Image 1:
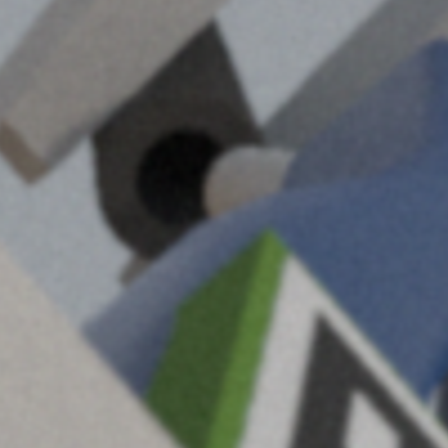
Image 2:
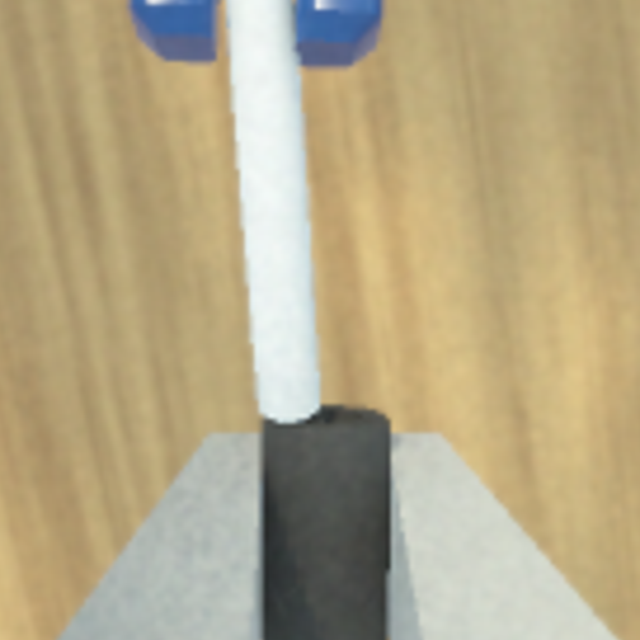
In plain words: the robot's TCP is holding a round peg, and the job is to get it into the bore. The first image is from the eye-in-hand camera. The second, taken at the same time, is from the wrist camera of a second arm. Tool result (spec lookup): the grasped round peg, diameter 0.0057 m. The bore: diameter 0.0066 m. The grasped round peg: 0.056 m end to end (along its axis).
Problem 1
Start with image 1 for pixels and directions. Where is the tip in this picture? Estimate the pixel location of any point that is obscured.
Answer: [241, 191]
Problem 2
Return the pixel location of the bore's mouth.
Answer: [183, 177]
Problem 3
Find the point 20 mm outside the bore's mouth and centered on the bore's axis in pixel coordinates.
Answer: [203, 257]
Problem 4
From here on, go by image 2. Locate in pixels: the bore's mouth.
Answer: [325, 415]
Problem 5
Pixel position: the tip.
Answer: [289, 410]
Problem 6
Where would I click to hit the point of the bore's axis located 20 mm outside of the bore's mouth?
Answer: [326, 200]
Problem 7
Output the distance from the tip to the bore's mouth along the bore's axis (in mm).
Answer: 0.9
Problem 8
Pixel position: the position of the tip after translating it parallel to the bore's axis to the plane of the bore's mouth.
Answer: [289, 420]
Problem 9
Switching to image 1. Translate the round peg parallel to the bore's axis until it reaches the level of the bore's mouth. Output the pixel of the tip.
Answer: [240, 188]
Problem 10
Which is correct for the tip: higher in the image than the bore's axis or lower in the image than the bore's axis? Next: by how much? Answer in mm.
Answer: 0.9 mm lower
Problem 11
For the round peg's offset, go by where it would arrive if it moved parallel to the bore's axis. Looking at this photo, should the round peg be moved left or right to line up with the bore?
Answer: It should be moved left.
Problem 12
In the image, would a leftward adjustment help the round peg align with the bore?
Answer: Yes
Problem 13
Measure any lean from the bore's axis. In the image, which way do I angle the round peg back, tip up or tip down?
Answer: Tip up
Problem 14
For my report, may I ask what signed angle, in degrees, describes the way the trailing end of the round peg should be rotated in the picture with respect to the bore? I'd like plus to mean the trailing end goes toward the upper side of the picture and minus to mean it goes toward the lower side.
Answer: -10°
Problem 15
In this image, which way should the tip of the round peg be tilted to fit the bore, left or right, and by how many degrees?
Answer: Right, 17 degrees
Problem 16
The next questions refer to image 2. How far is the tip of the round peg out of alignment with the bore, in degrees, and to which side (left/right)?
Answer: 3 degrees, right
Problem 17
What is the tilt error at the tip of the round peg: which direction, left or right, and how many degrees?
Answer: Right, 3°
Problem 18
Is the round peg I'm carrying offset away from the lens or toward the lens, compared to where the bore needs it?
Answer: It's offset toward the lens.
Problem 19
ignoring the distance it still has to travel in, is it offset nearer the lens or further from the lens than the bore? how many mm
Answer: nearer the lens, 2.4 mm
